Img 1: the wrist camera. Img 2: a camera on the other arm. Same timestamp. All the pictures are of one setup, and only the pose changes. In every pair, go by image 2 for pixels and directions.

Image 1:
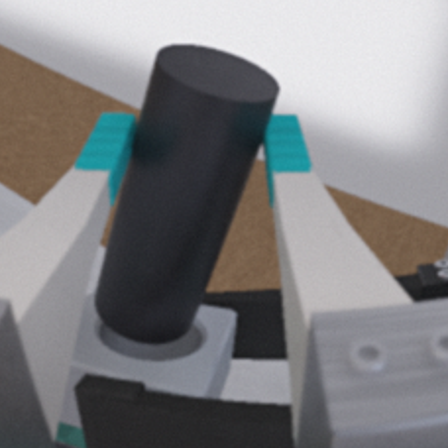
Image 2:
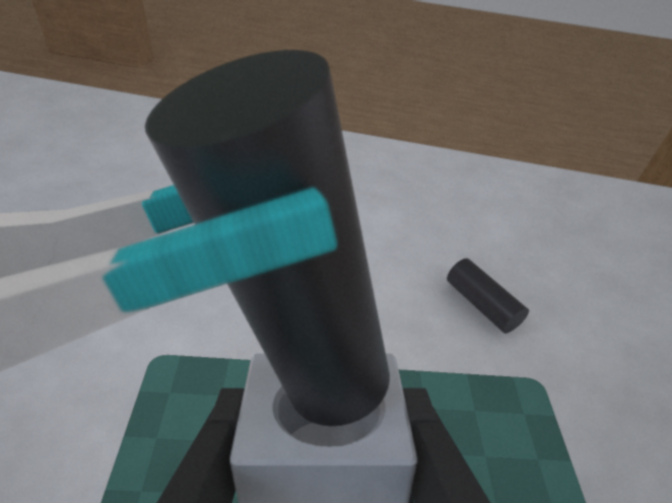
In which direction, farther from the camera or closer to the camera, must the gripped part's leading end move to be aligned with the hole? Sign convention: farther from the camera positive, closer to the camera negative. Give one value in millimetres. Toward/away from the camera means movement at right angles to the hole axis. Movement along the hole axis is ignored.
-3.2

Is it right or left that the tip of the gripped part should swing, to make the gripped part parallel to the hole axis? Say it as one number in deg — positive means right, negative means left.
-12.7

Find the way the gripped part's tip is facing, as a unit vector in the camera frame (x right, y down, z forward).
[0.23, 0.59, 0.78]

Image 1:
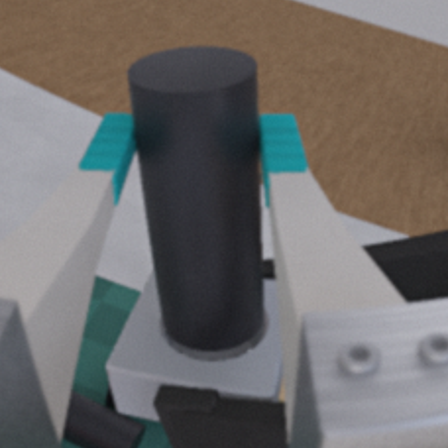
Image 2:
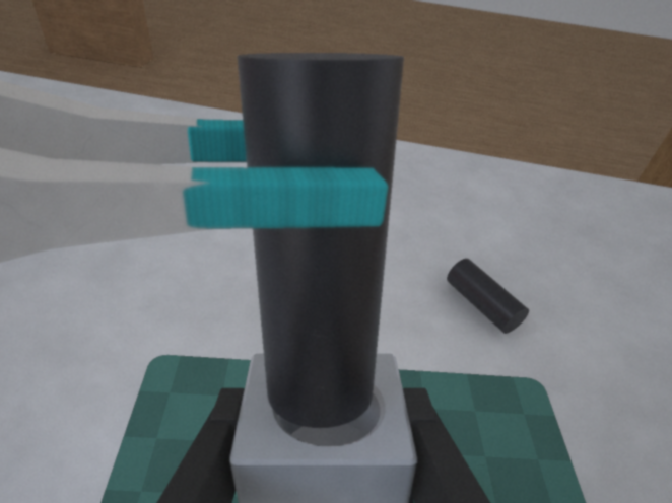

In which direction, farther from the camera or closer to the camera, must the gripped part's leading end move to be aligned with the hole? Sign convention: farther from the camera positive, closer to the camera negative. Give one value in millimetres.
0.5

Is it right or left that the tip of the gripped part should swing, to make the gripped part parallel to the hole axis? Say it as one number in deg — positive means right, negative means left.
0.3

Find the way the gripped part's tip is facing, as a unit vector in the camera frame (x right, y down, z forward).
[-0.01, 0.80, 0.59]

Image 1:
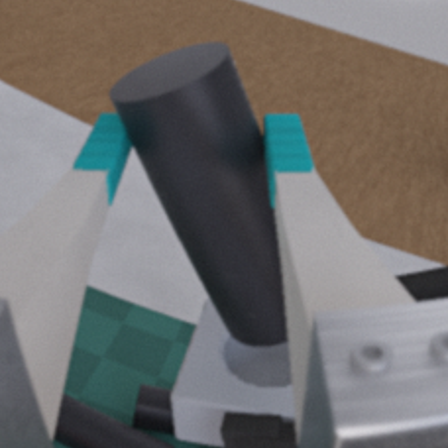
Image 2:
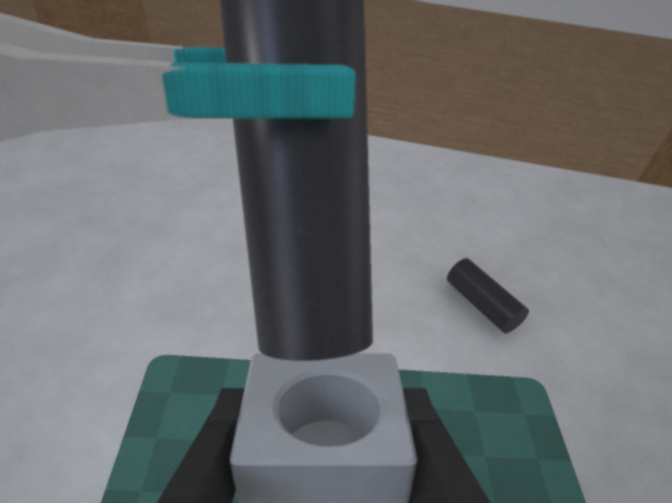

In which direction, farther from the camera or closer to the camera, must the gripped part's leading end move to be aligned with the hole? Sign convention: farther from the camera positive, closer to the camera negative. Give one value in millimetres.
0.6

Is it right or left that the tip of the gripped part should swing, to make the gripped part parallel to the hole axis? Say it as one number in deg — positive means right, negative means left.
-3.4

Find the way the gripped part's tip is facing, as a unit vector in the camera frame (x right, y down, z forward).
[0.06, 0.94, 0.32]

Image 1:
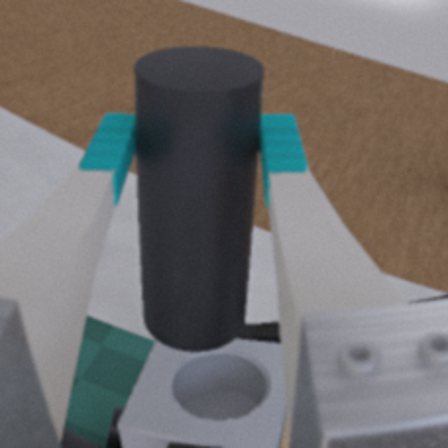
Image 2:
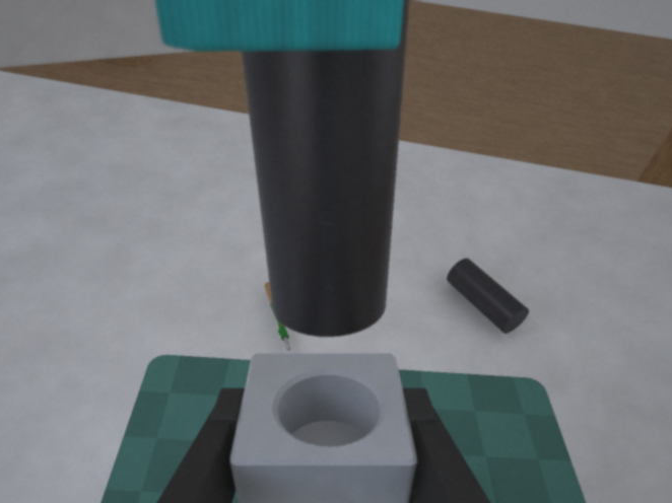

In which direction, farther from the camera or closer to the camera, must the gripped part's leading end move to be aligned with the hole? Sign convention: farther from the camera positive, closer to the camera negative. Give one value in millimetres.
-6.9

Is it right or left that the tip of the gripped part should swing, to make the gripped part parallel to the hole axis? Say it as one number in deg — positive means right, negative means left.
-1.4

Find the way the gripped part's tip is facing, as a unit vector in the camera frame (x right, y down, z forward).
[0.03, 0.75, 0.66]

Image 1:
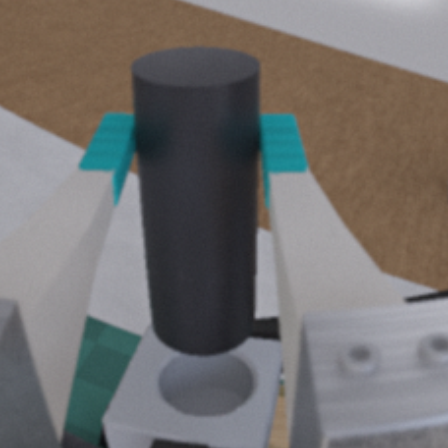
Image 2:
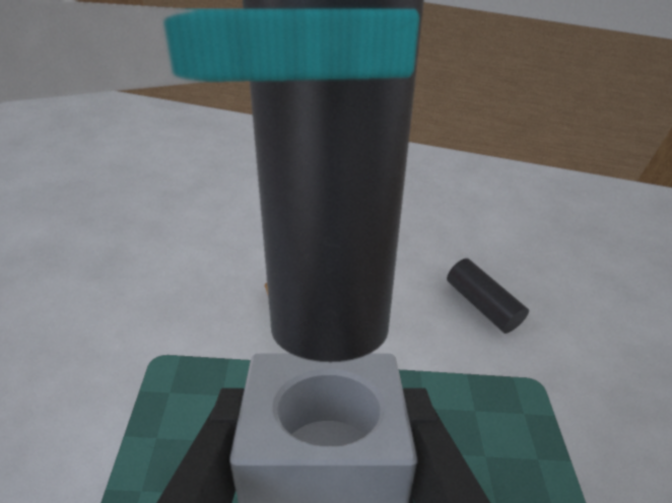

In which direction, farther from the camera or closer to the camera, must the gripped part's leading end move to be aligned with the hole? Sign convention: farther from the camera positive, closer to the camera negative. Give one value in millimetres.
0.0

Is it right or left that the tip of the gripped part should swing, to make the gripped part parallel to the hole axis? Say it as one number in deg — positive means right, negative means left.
0.0

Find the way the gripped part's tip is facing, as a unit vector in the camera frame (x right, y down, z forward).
[0.00, 0.78, 0.62]
